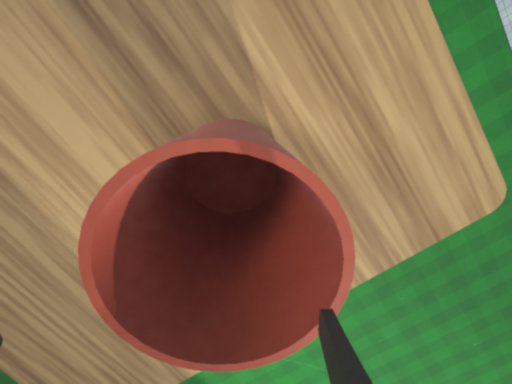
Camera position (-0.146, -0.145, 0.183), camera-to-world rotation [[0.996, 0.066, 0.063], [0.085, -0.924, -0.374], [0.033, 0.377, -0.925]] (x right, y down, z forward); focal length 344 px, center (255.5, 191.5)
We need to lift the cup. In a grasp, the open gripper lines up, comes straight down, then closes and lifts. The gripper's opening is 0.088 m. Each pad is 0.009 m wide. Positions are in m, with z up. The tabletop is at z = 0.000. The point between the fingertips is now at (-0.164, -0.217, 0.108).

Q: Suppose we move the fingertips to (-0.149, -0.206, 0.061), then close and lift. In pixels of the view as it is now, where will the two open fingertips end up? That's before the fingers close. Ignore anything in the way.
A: (112, 221) and (336, 215)

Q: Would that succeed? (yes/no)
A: yes

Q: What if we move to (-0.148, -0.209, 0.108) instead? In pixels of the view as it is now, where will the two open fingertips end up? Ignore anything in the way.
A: (55, 309) and (380, 299)

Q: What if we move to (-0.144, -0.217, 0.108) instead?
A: (76, 332) and (389, 322)
